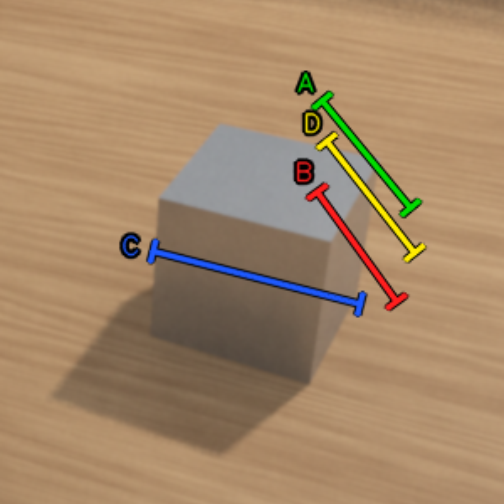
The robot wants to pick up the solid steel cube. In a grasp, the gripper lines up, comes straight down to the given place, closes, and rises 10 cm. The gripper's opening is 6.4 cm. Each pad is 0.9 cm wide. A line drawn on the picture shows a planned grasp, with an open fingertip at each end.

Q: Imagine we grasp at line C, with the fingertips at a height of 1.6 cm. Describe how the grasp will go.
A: It's held firmly, and lifts cleanly.
